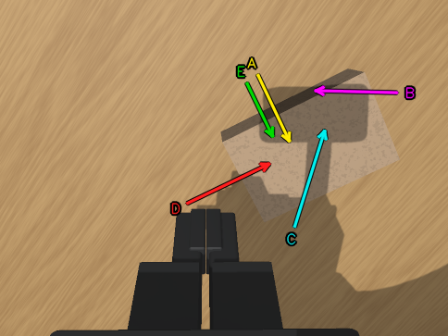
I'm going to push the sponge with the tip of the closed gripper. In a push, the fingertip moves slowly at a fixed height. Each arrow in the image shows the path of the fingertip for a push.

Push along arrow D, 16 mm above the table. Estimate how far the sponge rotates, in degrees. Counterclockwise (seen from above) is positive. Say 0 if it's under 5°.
0
